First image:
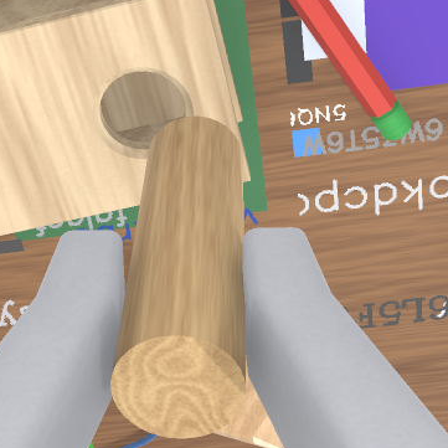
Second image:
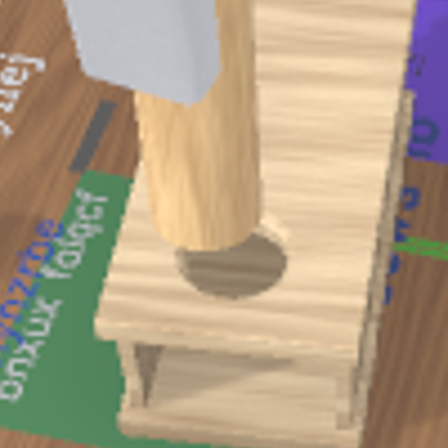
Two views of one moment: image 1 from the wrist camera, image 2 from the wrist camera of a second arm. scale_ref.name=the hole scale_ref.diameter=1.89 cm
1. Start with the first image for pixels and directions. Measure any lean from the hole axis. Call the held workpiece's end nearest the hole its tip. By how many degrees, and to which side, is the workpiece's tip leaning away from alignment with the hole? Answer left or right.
3 degrees, right

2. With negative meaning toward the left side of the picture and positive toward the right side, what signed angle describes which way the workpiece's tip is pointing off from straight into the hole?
+3°

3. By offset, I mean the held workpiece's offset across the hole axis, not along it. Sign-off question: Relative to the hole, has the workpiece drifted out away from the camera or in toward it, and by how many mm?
In toward the camera, 1.5 mm

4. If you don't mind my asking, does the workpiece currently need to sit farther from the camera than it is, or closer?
farther

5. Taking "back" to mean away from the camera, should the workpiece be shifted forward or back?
back

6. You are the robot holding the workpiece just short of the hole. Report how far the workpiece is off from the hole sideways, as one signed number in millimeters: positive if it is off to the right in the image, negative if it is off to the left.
+11.1 mm

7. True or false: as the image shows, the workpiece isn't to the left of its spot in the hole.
True

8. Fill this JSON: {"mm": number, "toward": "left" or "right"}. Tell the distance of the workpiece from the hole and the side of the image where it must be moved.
{"mm": 11.1, "toward": "left"}
